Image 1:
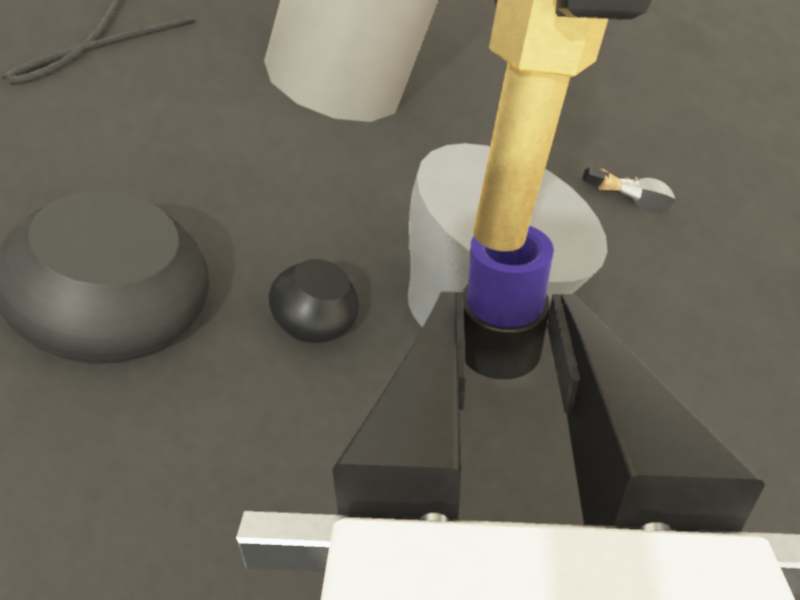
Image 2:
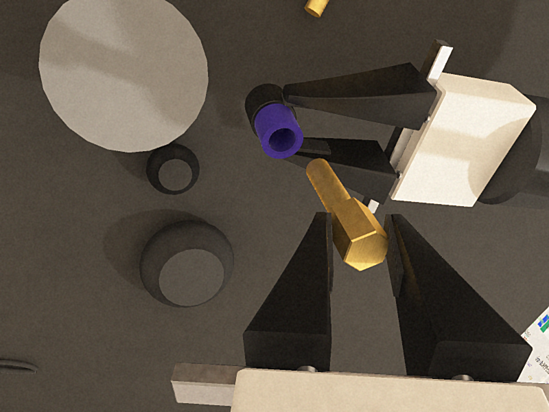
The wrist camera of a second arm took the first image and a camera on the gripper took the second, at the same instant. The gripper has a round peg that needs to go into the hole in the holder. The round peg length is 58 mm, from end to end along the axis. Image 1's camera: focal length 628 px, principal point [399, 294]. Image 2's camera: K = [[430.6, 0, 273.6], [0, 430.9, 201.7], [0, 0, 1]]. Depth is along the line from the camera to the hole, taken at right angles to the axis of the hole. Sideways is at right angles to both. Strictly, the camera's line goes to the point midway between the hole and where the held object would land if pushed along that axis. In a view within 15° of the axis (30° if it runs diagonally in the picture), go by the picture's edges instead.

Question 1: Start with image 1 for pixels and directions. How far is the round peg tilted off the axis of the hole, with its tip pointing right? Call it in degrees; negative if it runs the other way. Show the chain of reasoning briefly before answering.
Tip at [499, 235]
30 mm back along its center line: [532, 94]
If it were straight, that would be at [512, 96]
The difference has a component of 19.5 px right
At about 5.84 px/mm, that's 19.5 / 5.84 = 3.3 mm
Its rear end leans asin(3.3 / 30) = 6° that way, so its tip points left
Final answer: -6
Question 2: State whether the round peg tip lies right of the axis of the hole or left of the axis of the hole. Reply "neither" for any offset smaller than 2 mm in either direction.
left
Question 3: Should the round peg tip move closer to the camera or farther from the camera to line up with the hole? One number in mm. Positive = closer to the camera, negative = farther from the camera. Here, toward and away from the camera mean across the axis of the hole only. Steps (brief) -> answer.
Image 1: tip at [499, 235], hole at [511, 246]
Image 2: tip at [317, 168], hole at [282, 141]
Let g be the gap along the axis, d the offset away from image 1's camera, and s the offset to the right in image 1
s ≈ -3.0 mm
In image 1 it looks 2.0 mm out along the axis: 0.79 g + 0.61 d + 0.01 s = 2.0
In image 2 it looks 17.7 mm out along the axis: 0.59 g - 0.53 d - 0.61 s = 17.7
Solving: g = 13.8 mm, d = -14.6 mm
Final answer: -14.6
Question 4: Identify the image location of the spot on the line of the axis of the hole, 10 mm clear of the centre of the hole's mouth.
[516, 211]
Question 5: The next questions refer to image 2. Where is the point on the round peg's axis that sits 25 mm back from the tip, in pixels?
[335, 199]
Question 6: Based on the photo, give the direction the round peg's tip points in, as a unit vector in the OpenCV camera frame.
[-0.22, -0.55, 0.80]
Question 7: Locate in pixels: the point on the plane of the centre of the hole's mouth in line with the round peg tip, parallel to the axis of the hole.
[308, 151]
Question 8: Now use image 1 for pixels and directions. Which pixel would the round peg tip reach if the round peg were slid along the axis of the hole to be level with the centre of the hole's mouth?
[493, 285]
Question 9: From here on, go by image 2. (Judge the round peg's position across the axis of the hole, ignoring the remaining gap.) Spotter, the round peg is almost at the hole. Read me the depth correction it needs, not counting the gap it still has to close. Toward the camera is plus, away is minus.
+12.2 mm
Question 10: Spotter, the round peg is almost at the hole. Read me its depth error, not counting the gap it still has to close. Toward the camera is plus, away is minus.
-12.2 mm
